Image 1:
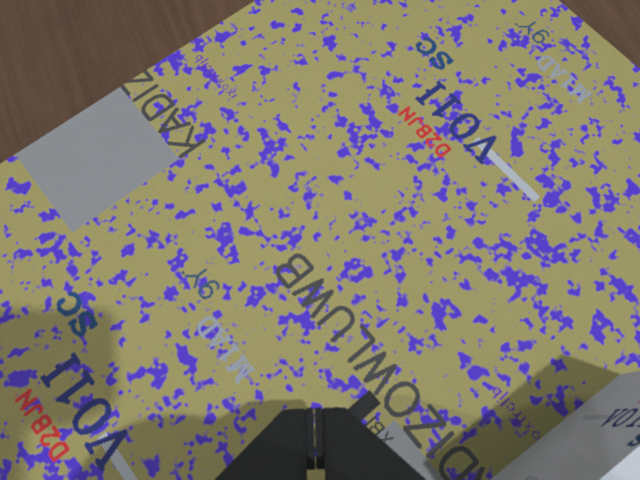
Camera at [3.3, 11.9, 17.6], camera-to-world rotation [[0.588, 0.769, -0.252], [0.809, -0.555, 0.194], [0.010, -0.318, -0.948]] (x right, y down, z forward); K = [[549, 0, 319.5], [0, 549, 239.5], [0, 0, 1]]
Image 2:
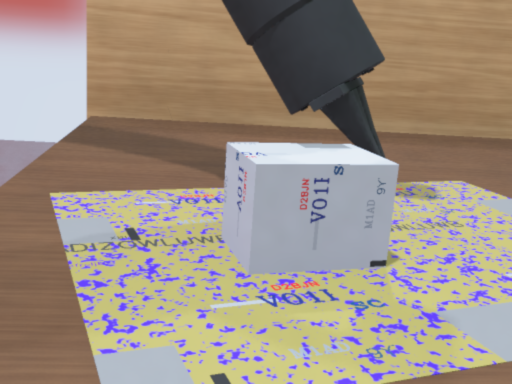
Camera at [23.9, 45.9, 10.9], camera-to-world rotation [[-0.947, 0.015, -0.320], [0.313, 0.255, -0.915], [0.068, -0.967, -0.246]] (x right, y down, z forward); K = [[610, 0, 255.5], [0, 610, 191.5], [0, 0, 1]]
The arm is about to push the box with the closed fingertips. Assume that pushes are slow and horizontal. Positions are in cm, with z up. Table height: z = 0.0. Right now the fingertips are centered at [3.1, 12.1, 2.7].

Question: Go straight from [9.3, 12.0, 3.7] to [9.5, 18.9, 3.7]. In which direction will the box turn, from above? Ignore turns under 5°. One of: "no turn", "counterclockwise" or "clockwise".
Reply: clockwise
